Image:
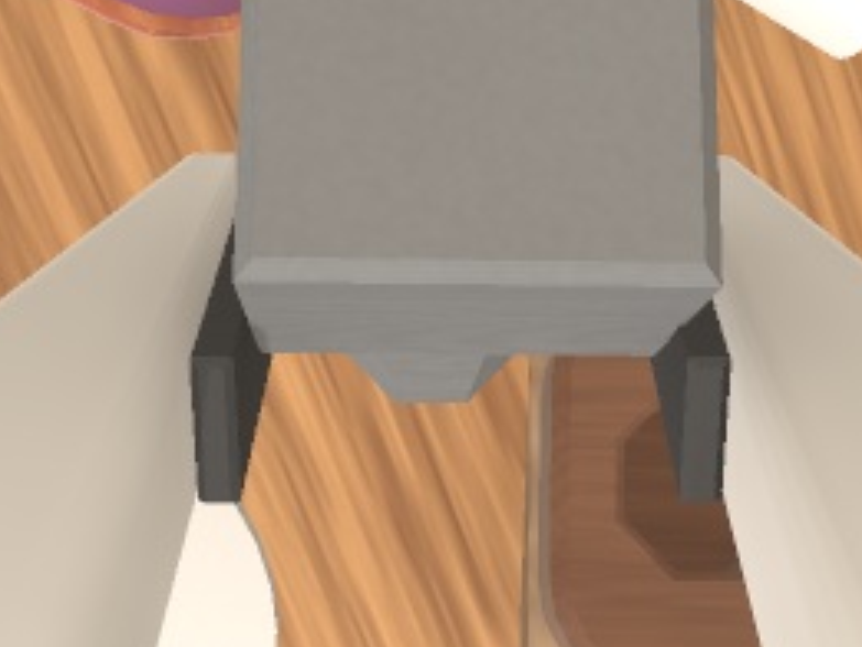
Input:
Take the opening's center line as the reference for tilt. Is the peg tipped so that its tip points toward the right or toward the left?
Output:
Its tip points toward the left.

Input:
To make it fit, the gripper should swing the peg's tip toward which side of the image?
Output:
Right

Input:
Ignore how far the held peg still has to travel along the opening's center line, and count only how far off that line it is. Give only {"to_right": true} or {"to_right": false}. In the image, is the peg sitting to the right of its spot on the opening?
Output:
{"to_right": false}

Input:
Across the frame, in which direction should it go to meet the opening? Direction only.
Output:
right

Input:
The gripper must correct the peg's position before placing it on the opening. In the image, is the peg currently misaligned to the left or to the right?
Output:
To the left

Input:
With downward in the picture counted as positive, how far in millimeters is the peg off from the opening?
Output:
-14 mm

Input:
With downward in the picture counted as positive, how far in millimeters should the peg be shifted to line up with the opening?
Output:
+14 mm

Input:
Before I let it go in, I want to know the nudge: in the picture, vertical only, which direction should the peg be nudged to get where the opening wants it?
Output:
Down
